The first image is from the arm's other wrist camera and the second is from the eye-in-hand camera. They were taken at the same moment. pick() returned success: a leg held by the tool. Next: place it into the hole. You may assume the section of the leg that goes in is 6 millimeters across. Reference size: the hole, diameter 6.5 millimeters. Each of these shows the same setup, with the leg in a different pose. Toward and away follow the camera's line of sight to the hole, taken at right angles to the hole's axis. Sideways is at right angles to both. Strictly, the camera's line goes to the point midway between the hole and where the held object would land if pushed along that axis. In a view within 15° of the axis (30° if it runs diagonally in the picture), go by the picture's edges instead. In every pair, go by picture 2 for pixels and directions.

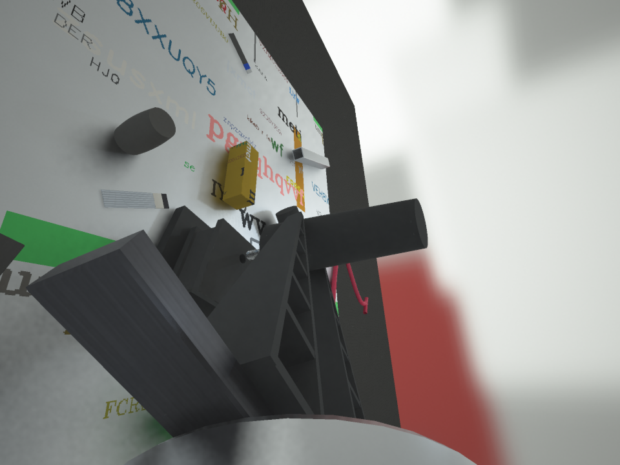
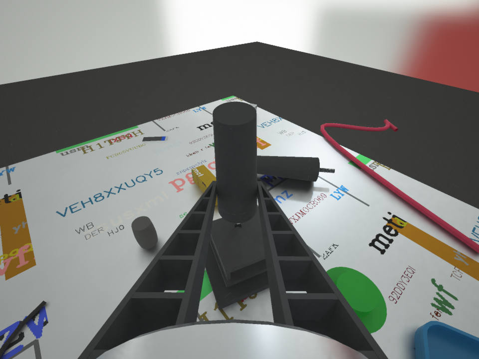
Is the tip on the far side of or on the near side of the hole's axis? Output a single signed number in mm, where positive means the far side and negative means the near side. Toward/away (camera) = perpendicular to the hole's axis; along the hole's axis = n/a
2.1
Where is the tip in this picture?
(238, 221)
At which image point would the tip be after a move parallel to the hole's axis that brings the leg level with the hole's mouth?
(237, 224)

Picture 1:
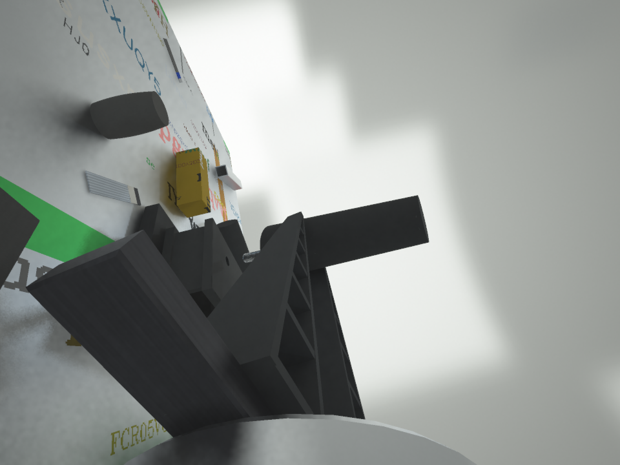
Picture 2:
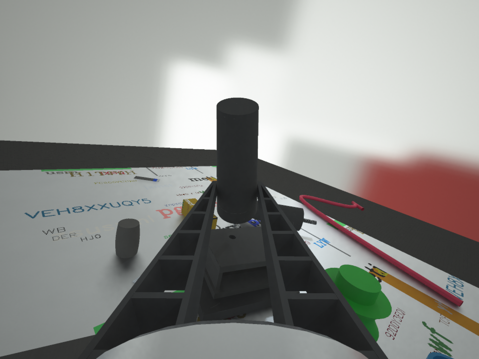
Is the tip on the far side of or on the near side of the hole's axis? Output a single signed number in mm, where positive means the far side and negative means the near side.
2.1
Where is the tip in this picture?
(236, 225)
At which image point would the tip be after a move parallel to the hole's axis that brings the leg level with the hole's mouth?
(234, 236)

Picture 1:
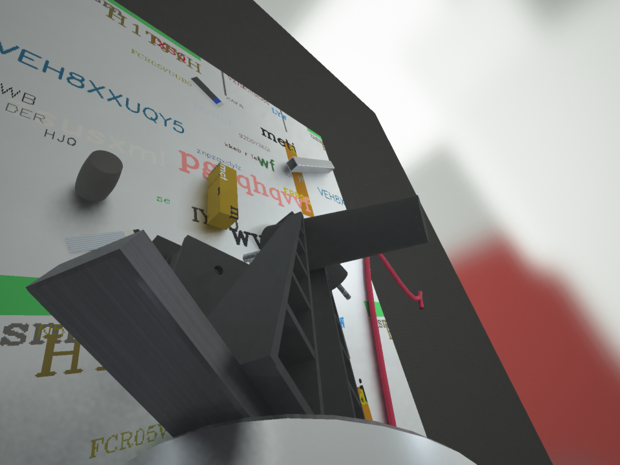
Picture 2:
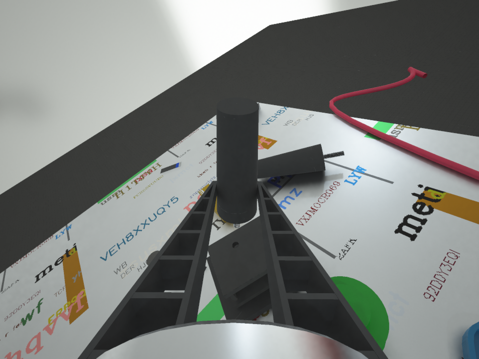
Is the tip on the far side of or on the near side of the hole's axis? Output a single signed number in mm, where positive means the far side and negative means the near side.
6.2
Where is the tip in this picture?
(236, 225)
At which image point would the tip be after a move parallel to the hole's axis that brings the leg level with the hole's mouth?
(241, 233)

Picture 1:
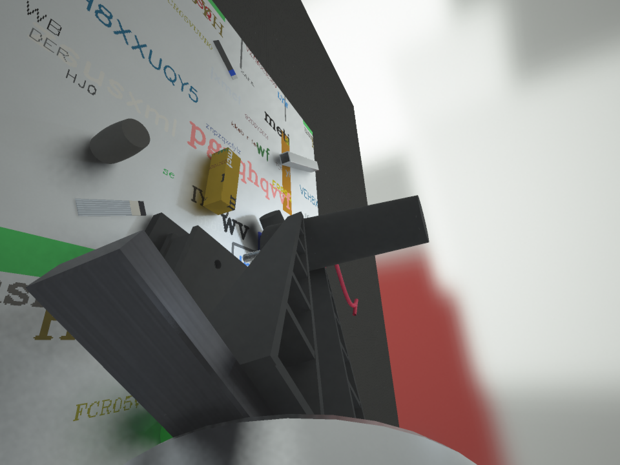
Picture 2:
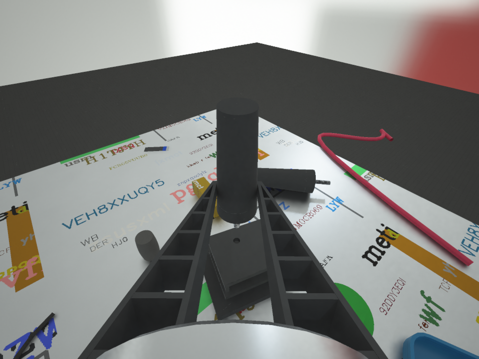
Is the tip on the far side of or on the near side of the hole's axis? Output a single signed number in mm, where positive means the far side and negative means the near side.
0.0
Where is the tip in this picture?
(236, 225)
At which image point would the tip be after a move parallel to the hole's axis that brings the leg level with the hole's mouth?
(236, 240)

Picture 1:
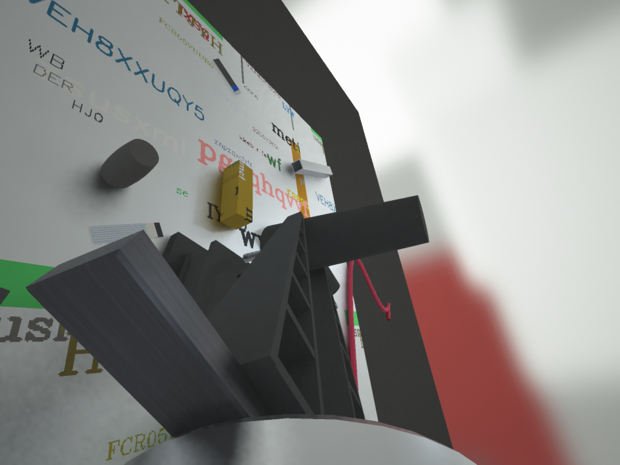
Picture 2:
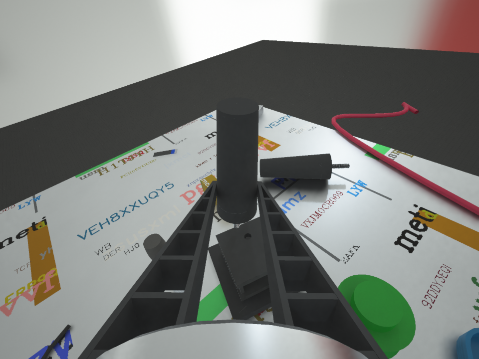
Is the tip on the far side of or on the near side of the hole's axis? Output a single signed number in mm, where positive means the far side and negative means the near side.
8.9
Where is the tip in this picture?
(236, 225)
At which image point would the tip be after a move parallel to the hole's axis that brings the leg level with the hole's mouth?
(237, 230)
